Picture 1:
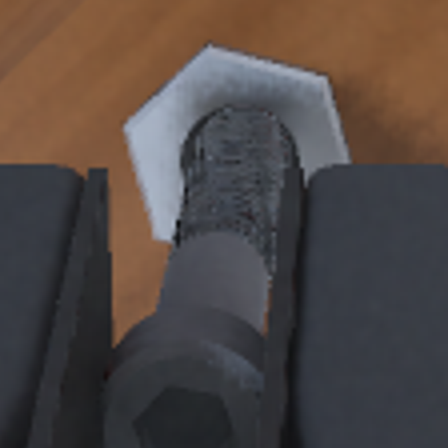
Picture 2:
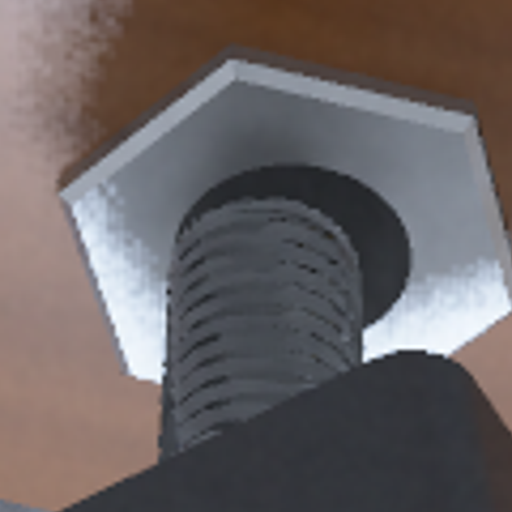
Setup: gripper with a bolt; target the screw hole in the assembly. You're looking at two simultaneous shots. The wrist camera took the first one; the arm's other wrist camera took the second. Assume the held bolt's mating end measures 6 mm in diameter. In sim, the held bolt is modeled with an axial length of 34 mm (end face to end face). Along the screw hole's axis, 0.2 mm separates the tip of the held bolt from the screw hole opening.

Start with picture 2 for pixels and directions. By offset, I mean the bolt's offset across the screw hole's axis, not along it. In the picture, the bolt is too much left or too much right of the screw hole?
Too much left
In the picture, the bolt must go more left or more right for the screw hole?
More right
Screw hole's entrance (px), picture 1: (239, 162)
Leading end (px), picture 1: (243, 150)
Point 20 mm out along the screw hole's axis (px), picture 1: (211, 318)
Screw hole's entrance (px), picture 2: (292, 258)
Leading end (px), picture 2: (264, 267)
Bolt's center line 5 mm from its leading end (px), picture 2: (263, 377)
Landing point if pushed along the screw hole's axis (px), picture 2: (264, 263)
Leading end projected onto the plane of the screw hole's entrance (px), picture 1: (243, 149)
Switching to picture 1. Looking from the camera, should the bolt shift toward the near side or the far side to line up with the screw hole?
Far side
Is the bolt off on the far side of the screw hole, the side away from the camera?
No
